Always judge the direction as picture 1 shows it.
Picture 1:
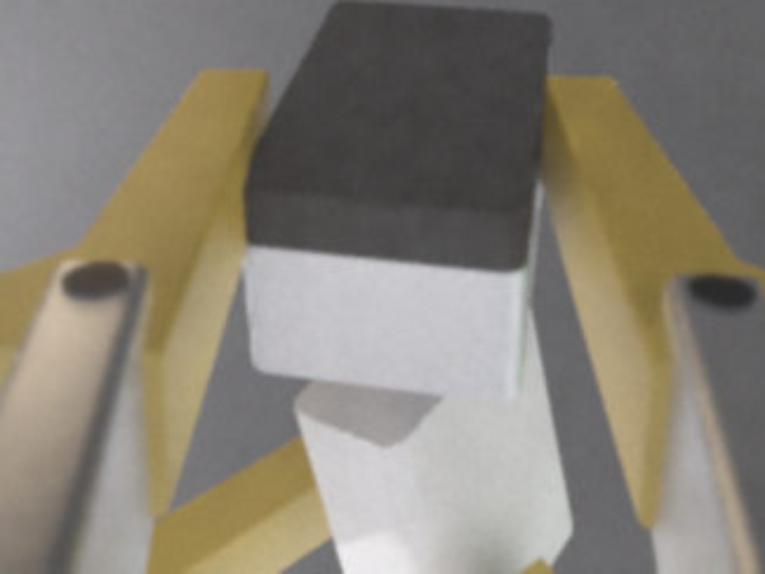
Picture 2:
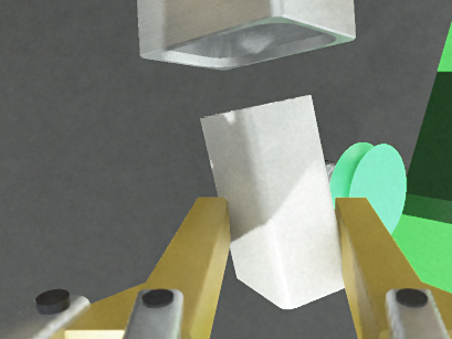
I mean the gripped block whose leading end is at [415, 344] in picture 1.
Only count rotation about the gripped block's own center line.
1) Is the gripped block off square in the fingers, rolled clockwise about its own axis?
no
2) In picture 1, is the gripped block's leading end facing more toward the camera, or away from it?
toward
